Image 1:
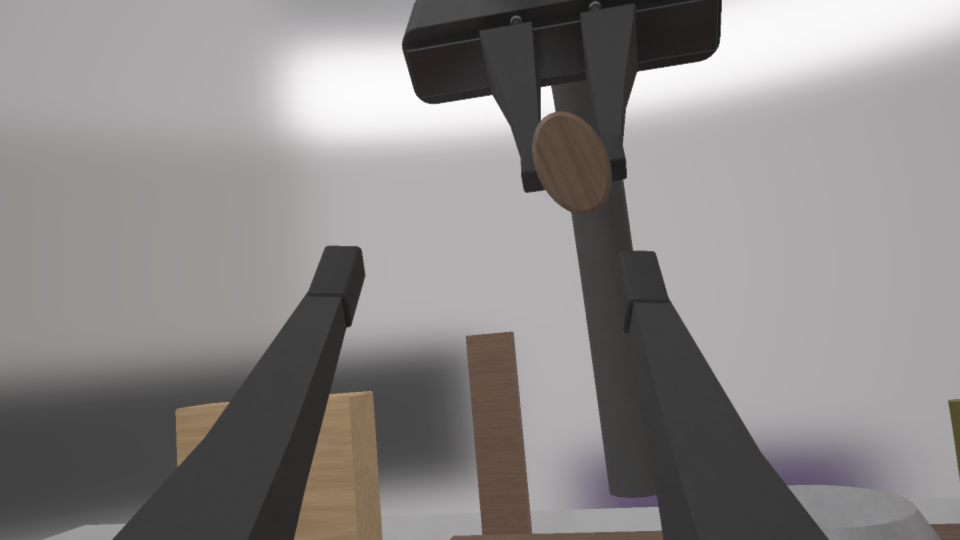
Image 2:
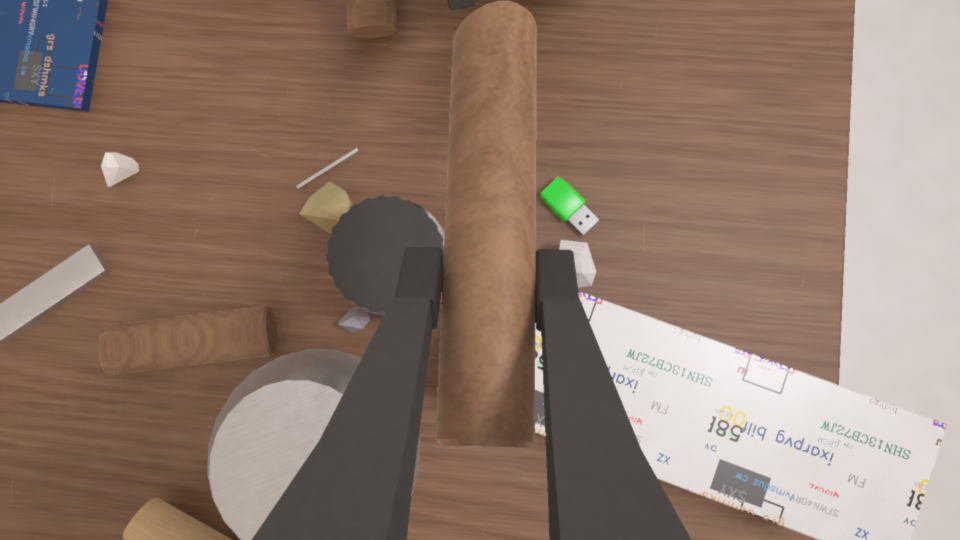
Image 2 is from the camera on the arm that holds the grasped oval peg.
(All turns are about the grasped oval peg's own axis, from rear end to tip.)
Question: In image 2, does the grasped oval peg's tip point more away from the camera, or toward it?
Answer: away

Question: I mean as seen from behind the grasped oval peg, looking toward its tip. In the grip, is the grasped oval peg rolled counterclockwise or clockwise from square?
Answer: clockwise

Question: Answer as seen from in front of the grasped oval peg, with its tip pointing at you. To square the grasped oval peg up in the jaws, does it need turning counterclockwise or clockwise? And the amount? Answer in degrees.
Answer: clockwise, 17°

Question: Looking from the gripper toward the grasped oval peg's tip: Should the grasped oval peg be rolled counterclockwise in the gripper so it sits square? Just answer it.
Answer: yes
